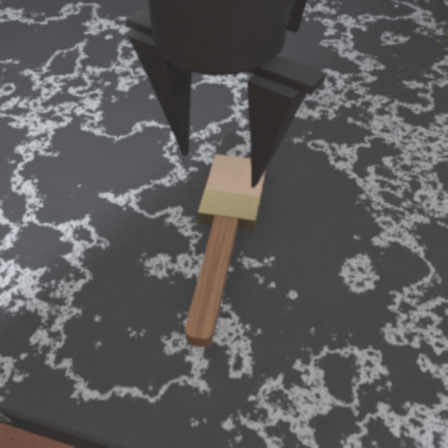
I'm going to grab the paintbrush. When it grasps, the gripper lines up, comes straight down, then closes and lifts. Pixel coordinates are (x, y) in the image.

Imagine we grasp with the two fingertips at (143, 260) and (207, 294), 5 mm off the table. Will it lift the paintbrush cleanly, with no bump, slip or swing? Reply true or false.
false
